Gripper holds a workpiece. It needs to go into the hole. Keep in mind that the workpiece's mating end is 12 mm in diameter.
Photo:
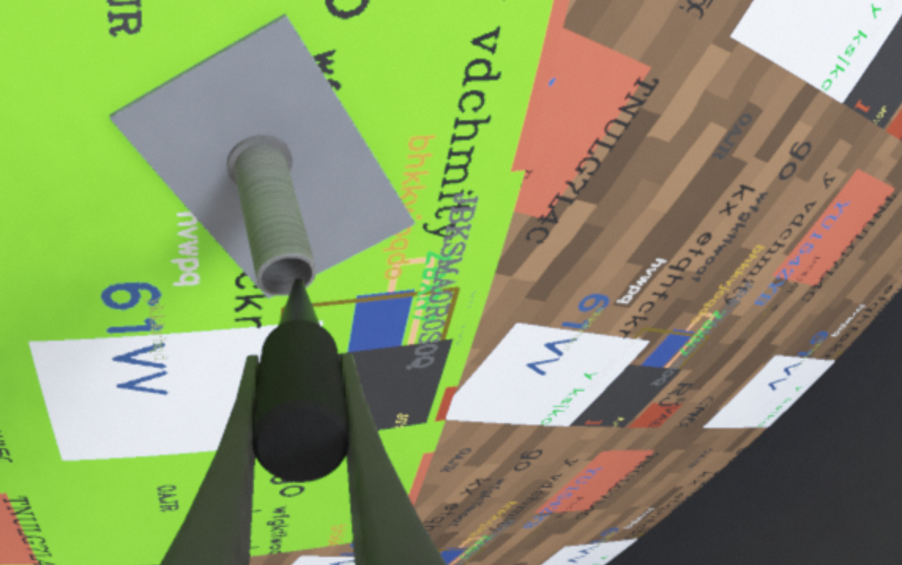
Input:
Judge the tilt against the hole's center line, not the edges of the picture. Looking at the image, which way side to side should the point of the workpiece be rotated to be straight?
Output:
Left
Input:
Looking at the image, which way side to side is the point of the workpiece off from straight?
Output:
Right
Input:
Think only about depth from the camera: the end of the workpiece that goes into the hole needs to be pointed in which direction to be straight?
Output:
Toward the camera
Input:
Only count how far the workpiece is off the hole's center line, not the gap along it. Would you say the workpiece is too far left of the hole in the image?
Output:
No
